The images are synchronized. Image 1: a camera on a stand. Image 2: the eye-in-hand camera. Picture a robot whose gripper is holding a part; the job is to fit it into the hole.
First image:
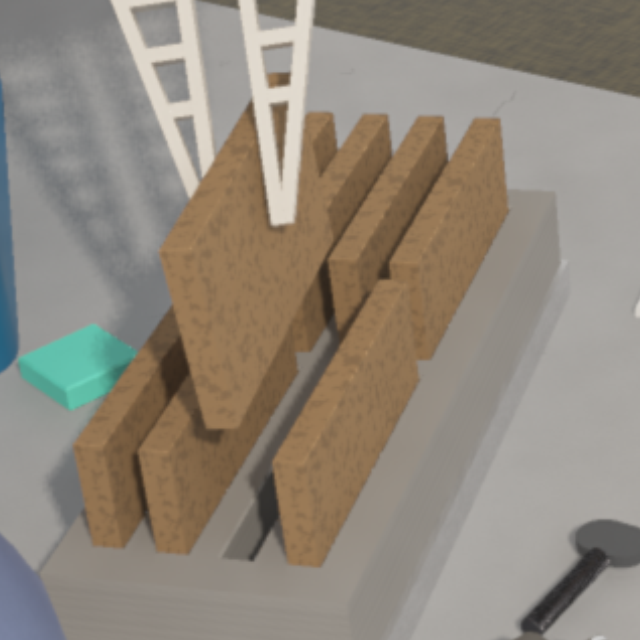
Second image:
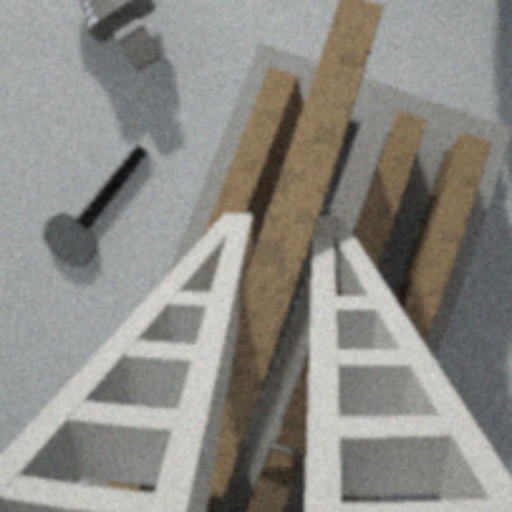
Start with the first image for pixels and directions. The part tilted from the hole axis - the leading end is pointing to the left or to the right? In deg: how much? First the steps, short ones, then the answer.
Leading end at (273, 330)
30 mm back along its center line: (240, 195)
If it were straight, that would be at (253, 193)
The difference has a component of 13.0 px to the left
At about 5.34 px/mm, that's 13.0 / 5.34 = 2.4 mm
Its rear end leans asin(2.4 / 30) = 5° that way, so its leading end points to the right
So: right, 5°

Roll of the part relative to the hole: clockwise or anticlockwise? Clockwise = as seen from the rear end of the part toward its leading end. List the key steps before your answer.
Across its leading end, its midline runs from (258, 330) to (288, 329)
Matched to the hole, that would run from (258, 330) to (288, 330)
So it's rolled about 2° anticlockwise
So: anticlockwise

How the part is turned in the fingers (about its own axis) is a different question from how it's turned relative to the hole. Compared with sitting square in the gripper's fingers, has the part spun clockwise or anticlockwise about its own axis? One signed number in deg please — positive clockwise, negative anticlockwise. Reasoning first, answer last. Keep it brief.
Across its leading end, its midline runs from (258, 330) to (288, 329)
Square in the fingers, that would run from (257, 333) to (289, 327)
So it's rolled about 17° clockwise
So: 17

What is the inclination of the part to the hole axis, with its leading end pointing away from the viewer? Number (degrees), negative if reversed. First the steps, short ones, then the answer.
If it were straight, the part would be seen about 60° from end-on
It's seen about 60° from end-on
Its rear end leans 60 - 60 = 0°
So: 0

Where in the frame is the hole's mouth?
(293, 459)

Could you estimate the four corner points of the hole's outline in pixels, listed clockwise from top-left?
(329, 370), (359, 372), (252, 559), (220, 556)

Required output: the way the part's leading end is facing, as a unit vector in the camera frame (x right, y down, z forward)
[0.19, 0.82, 0.54]

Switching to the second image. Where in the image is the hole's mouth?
(294, 262)

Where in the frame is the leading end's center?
(284, 255)

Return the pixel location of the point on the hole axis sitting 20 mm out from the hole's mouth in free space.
(287, 258)

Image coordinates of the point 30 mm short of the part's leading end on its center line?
(285, 243)

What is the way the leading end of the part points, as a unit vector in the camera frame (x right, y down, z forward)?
[0.01, 0.28, 0.96]

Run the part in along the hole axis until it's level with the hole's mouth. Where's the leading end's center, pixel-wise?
(295, 262)

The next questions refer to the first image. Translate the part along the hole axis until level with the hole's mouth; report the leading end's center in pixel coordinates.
(292, 459)
